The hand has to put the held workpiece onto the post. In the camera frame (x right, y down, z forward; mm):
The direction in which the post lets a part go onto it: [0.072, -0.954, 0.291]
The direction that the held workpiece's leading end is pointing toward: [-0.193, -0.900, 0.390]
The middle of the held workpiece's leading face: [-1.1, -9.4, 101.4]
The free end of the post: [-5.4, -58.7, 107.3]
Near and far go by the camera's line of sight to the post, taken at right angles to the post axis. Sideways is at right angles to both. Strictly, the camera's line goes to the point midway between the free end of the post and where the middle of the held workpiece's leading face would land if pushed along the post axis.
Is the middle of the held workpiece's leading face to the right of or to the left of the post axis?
Right
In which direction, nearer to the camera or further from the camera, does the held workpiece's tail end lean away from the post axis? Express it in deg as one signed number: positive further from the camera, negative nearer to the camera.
-7.9
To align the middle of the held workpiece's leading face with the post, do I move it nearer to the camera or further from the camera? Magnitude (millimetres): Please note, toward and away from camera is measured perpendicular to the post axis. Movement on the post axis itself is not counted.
8.1 mm nearer
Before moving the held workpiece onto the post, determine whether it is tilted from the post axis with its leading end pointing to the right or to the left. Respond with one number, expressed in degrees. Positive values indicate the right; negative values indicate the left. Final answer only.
-14.7
